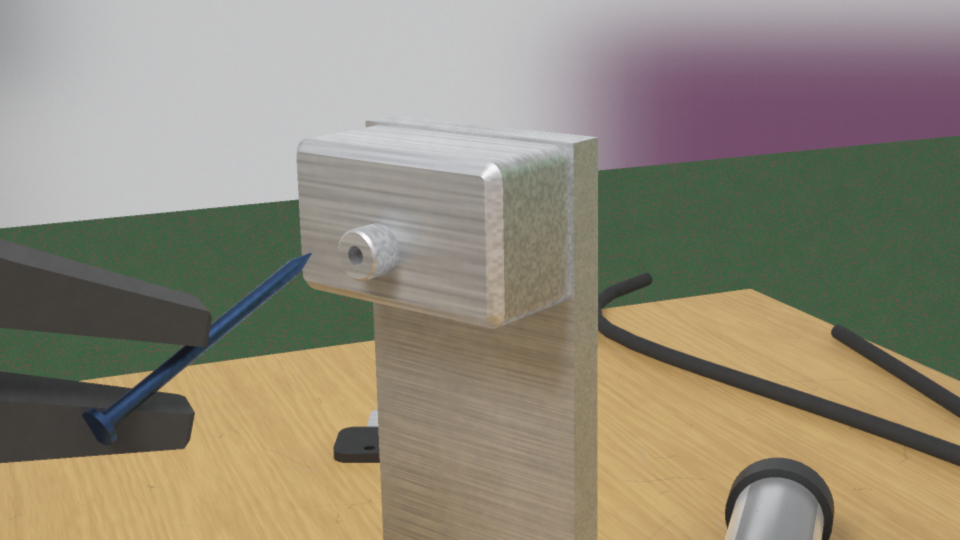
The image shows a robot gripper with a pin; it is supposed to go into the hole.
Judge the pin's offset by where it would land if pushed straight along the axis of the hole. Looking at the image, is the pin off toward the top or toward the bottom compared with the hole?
It's off toward the top of the image.
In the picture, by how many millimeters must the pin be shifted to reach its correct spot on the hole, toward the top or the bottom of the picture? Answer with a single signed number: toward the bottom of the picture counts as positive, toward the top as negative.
+2.2 mm
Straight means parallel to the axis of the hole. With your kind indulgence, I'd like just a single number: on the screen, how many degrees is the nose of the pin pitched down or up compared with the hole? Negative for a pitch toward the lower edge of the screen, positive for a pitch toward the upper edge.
+20°
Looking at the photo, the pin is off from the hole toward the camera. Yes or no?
Yes
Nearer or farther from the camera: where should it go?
farther
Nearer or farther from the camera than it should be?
nearer
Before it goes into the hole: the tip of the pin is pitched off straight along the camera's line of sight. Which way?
Toward the lens
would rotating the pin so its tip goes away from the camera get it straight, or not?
yes
